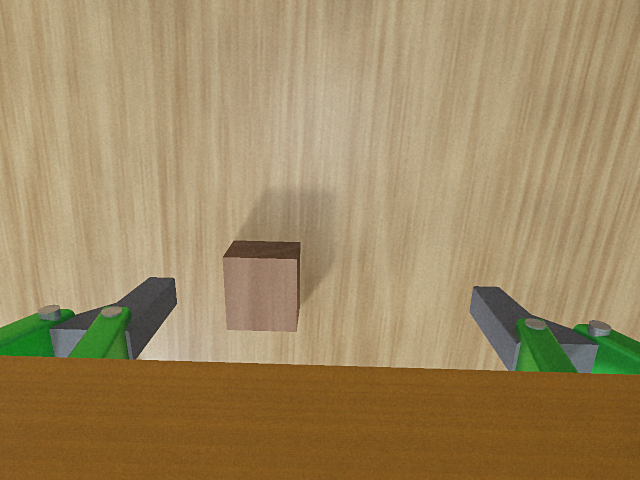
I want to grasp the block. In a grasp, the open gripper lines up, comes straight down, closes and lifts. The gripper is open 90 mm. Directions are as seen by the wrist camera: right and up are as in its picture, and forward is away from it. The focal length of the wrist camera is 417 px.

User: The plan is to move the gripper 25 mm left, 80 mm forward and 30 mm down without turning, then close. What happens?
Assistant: The fingers miss it, and close on air.

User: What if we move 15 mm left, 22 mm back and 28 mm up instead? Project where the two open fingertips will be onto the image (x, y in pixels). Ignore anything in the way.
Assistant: (87, 193) and (442, 202)

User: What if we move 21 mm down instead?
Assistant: (176, 361) and (471, 370)

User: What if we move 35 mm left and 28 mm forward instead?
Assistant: (108, 282) and (350, 289)

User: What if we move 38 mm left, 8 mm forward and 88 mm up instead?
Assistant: (68, 16) and (344, 22)
